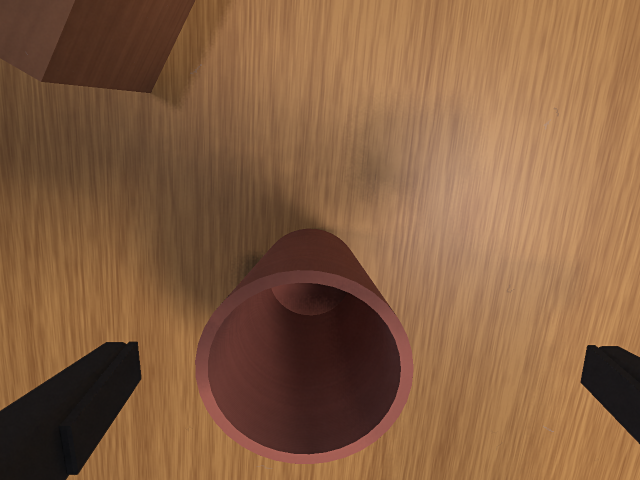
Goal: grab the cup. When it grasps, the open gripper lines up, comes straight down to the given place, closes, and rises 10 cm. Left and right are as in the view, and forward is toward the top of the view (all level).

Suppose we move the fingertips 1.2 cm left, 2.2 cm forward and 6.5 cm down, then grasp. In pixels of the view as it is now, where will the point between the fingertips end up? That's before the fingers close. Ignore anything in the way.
[312, 209]

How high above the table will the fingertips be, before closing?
3.7 cm

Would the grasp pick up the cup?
No

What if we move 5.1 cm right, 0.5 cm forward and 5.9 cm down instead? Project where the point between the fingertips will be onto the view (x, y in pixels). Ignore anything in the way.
[495, 258]
